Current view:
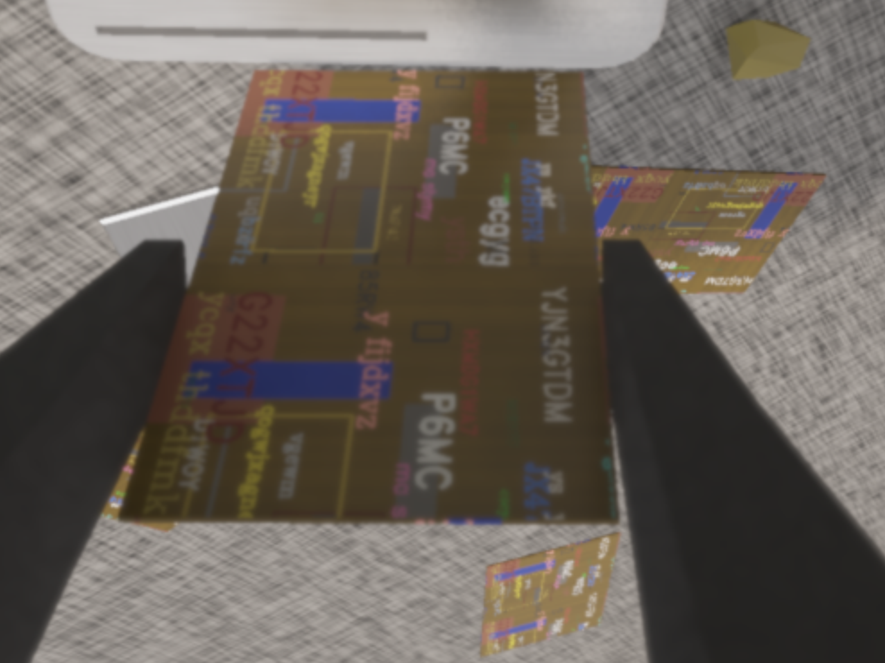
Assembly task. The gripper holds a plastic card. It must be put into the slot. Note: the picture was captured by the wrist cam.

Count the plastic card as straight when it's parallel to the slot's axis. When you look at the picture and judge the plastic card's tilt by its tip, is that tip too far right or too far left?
The tip is too far right.

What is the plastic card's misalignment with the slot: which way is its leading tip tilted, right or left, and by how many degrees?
Right, 2 degrees

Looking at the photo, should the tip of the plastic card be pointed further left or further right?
It should be pointed further left.

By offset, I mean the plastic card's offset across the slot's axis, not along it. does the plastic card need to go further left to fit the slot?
yes

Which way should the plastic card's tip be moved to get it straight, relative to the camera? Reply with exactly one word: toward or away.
toward

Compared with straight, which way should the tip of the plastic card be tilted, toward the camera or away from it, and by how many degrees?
Toward the camera, 10°
